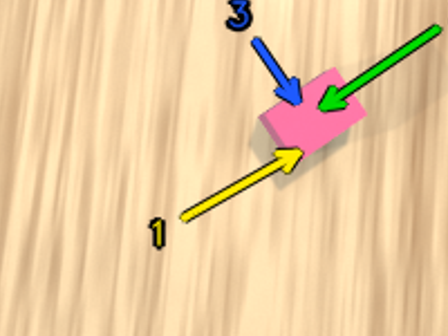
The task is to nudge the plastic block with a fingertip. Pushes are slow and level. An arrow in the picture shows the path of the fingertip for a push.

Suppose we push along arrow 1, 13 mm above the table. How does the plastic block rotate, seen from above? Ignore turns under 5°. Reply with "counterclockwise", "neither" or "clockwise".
counterclockwise
